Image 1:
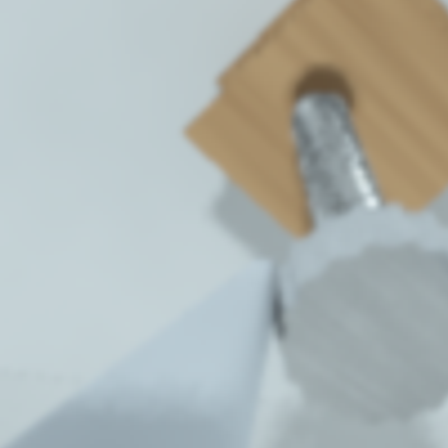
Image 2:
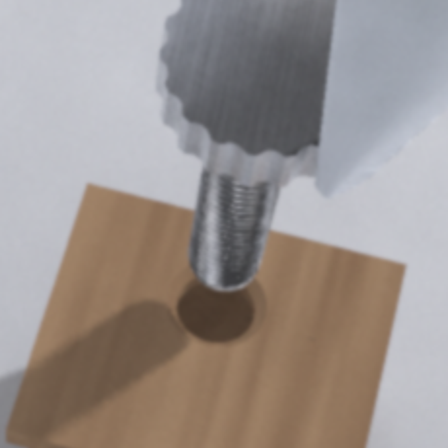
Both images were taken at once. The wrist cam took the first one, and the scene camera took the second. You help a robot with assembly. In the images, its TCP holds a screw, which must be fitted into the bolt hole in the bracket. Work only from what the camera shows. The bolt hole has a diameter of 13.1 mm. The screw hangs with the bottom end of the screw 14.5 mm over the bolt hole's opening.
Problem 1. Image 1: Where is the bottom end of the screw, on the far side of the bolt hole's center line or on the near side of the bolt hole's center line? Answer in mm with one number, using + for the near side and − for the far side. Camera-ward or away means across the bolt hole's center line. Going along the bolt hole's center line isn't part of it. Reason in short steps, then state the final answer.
Image 1: leading end at [320, 119], bolt hole at [322, 101]
Image 2: leading end at [223, 257], bolt hole at [216, 302]
Let g be the gap along the axis, d the offset away from image 1's camera, and s the offset to the right in image 1
s ≈ 0.2 mm
In image 1 it looks 3.7 mm out along the axis: 0.26 g + 0.96 d = 3.7
In image 2 it looks 7.3 mm out along the axis: 0.51 g - 0.39 d - 0.77 s = 7.3
Solving: g = 14.5 mm, d = -0.1 mm
Final answer: 0.1

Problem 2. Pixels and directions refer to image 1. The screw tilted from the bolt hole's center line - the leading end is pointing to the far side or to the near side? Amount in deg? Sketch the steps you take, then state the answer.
Leading end at [320, 119]
50 mm back along its center line: [358, 240]
If it were straight, that would be at [302, 213]
The difference has a component of 19.1 px to the far side
At about 6.14 px/mm, that's 19.1 / 6.14 = 3.1 mm
Its tail end leans asin(3.1 / 50) = 4° that way, so its leading end points to the near side
Final answer: 4° to the near side
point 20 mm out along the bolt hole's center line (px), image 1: [317, 128]
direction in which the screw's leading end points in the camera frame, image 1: [-0.16, -0.43, 0.89]
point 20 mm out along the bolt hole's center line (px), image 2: [225, 239]
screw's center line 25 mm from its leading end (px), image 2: [236, 200]
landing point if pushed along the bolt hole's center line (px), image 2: [217, 303]
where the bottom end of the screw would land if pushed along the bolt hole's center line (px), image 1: [323, 100]
